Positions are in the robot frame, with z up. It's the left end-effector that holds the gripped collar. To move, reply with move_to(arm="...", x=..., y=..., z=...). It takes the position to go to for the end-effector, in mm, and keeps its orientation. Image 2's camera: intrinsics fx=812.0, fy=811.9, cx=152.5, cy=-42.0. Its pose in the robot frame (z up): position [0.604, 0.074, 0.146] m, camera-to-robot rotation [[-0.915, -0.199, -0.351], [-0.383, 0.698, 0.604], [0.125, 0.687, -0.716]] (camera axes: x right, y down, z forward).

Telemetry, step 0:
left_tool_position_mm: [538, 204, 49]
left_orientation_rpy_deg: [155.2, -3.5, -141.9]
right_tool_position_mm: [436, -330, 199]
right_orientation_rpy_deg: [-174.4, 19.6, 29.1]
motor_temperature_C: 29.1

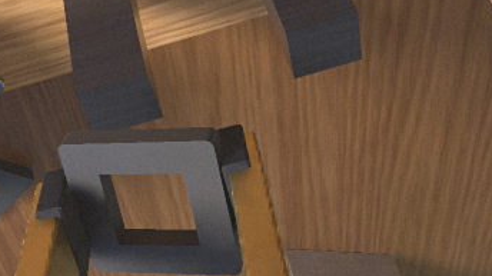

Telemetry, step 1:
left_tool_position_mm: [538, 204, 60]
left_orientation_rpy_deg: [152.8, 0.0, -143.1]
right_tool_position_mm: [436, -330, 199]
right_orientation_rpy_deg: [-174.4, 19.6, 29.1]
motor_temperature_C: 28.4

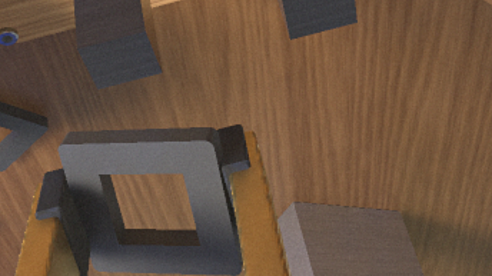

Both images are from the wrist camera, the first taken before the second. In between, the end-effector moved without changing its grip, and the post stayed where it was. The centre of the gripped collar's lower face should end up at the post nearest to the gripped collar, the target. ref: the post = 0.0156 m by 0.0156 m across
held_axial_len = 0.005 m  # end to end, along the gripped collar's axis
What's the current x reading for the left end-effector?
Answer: 538

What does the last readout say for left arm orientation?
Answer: [152.8, 0.0, -143.1]

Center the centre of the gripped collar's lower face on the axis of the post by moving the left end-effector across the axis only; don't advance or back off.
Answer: move_to(arm="left", x=541, y=206, z=60)

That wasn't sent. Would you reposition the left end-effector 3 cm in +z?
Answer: move_to(arm="left", x=538, y=204, z=90)
